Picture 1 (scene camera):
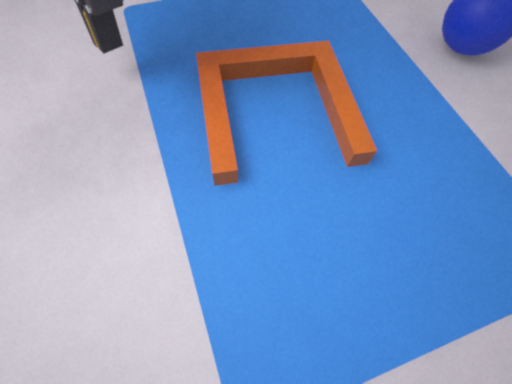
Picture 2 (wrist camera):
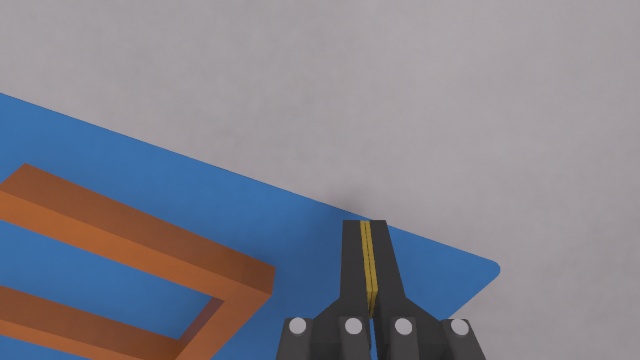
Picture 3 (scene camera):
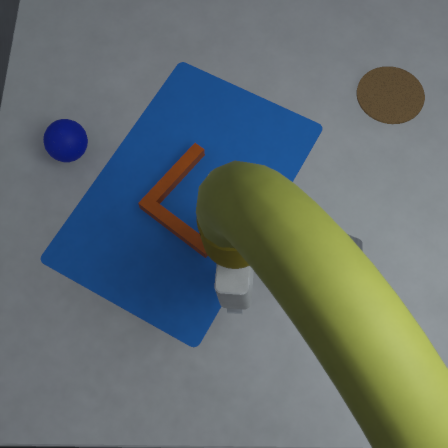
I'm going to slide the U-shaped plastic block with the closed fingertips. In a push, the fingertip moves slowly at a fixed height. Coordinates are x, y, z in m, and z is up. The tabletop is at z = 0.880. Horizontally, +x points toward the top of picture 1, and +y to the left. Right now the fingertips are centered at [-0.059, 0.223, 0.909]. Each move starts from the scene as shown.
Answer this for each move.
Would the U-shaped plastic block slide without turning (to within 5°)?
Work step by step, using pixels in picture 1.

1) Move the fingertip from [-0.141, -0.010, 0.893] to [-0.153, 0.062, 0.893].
Center of mass: [274, 93]
Path: [410, 147] to [315, 158]
Looking along the push, its line passes 0.070 m left of the center of mass.
Pushing on the left turns it clockwise.
Answer: No

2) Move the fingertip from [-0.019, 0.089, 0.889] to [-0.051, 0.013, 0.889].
Center of mass: [274, 93]
Path: [272, 40] to [359, 66]
Looking along the push, its line passes 0.062 m left of the center of mass.
Pushing on the left turns it clockwise.
Answer: No
